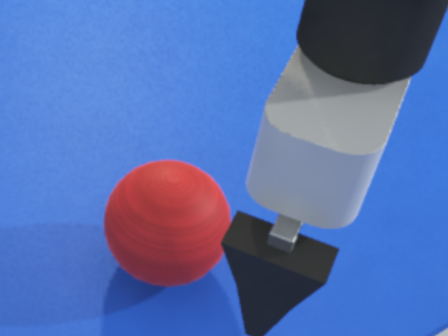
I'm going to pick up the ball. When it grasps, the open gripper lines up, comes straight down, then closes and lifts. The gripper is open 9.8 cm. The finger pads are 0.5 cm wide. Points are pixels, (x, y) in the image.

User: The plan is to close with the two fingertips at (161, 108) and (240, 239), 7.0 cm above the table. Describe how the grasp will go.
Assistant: The fingers miss it, and close on air.
